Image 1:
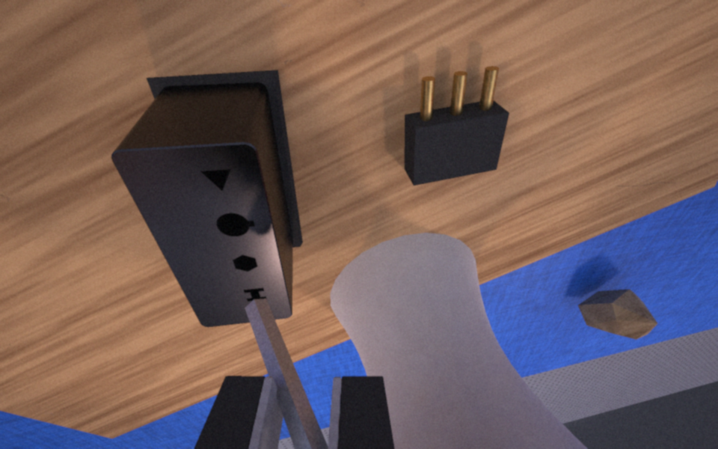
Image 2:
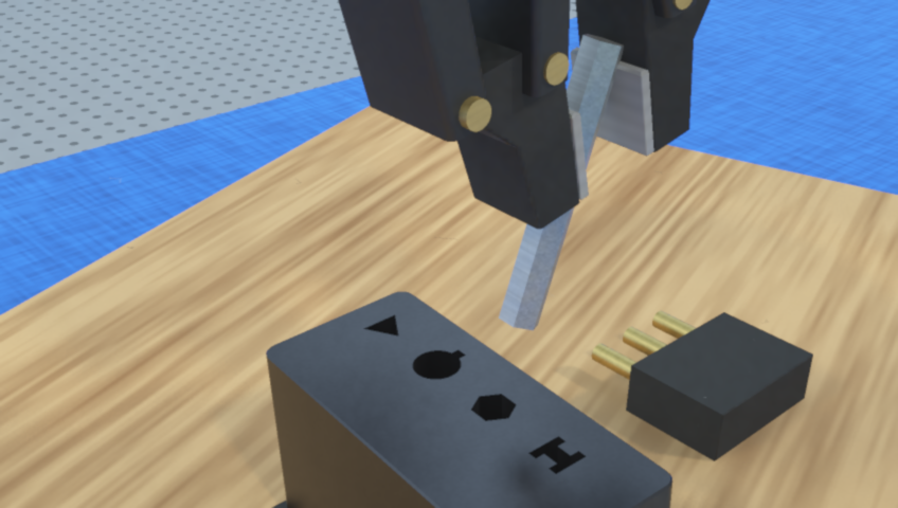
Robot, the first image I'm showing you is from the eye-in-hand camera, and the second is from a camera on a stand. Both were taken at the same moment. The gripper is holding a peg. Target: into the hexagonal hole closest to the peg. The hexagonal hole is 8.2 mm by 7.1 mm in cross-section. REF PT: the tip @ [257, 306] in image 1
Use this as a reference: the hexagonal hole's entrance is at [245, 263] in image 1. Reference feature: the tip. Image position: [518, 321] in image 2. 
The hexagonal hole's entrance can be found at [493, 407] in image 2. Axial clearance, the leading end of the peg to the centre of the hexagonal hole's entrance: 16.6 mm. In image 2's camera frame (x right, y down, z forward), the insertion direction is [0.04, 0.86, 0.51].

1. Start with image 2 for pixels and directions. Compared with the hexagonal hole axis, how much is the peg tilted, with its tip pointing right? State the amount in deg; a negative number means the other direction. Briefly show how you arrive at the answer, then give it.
Tip at [518, 321]
30 mm back along its center line: [569, 154]
If it were straight, that would be at [518, 162]
The difference has a component of 52.6 px right
At about 6.29 px/mm, that's 52.6 / 6.29 = 8.4 mm
Its back end leans asin(8.4 / 30) = 16° that way, so its tip points left
Final answer: -16
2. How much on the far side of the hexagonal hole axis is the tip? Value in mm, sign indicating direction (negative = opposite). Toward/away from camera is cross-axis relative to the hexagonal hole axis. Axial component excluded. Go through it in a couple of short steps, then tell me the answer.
Image 2: tip at [518, 321], hexagonal hole at [493, 407]
Image 1: tip at [257, 306], hexagonal hole at [245, 263]
Let g be the gap along the axis, d the offset away from image 2's camera, and s the offset to the right in image 2
s ≈ 4.4 mm
In image 2 it looks 14.4 mm out along the axis: 0.78 g + 0.62 d - 0.01 s = 14.4
In image 1 it looks 12.0 mm out along the axis: 0.74 g - 0.62 d + 0.26 s = 12.0
Solving: g = 16.6 mm, d = 2.4 mm
Final answer: 2.4
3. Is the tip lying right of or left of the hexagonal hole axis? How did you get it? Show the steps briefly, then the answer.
Tip at [518, 321], hexagonal hole at [493, 407]
Gap along the axis ≈ 16.6 mm
Pushed straight in, it lands at [518, 398]
Its miss has a component of 25.0 px right
Scale that way ≈ 5.67 px/mm
Offset = 25.0 / 5.67 = 4.4 mm
Final answer: right
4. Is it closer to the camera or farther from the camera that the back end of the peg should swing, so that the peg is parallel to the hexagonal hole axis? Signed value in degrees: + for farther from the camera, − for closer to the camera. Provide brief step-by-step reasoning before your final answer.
If it were straight, the peg would be seen about 56° from end-on
It's seen about 70° from end-on
Its back end leans 70 - 56 = 14° farther from the camera, so its tip points closer to the camera
Final answer: -14
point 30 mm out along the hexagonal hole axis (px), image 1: [232, 350]
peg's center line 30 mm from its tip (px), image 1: [294, 402]
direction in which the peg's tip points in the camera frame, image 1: [-0.48, -0.59, 0.65]
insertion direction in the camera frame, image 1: [-0.14, -0.66, 0.74]
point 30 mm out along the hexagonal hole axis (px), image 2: [491, 261]
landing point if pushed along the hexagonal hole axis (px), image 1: [261, 264]
